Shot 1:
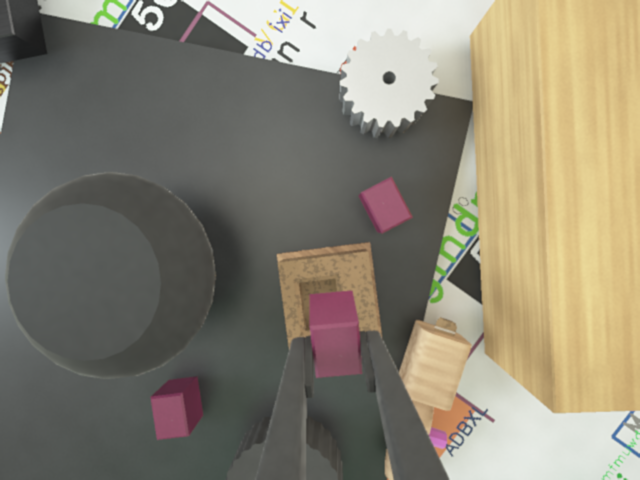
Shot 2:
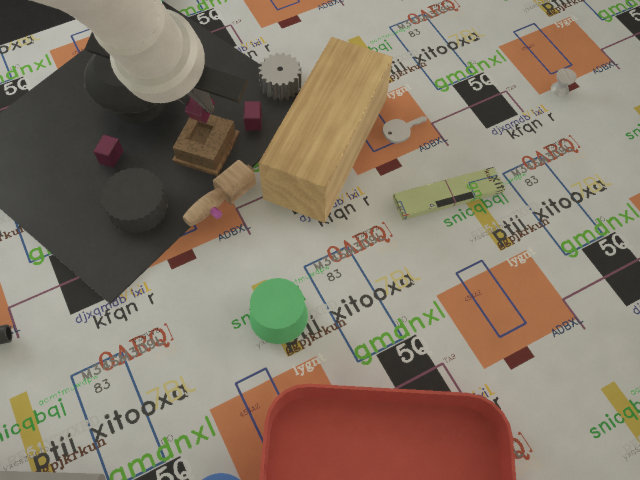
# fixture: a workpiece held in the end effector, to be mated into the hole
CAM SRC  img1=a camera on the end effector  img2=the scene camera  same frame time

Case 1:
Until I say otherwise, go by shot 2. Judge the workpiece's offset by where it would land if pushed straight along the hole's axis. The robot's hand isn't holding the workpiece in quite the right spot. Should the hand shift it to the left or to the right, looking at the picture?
It should shift it to the left.
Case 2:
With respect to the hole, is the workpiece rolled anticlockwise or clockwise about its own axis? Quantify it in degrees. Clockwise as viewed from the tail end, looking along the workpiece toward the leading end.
clockwise, 2°
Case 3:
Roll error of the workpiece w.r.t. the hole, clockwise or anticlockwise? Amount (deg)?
clockwise, 2°
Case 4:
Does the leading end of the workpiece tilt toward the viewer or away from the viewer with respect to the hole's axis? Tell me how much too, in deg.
away, 17°
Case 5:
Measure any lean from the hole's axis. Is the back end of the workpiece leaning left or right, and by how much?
Left, 11°
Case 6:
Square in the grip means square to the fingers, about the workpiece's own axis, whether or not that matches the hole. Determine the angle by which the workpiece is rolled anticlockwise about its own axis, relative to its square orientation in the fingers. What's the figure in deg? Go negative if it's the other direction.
0
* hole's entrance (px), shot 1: (320, 305)
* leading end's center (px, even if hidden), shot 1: (333, 315)
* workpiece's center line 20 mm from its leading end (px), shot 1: (336, 350)
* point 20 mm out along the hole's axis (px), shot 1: (318, 316)
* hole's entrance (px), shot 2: (200, 131)
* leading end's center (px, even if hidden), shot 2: (203, 110)
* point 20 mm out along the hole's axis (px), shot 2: (197, 118)
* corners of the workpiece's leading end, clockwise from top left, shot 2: (200, 99), (213, 103), (206, 122), (192, 118)
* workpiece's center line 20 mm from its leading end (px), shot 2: (196, 103)
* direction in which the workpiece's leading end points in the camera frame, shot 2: [0.09, 0.14, 0.99]
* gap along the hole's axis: 30.6 mm
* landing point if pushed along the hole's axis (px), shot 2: (207, 131)
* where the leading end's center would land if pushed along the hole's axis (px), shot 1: (333, 298)
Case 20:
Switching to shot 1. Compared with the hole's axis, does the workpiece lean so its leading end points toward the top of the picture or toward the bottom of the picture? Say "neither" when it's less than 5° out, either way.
up
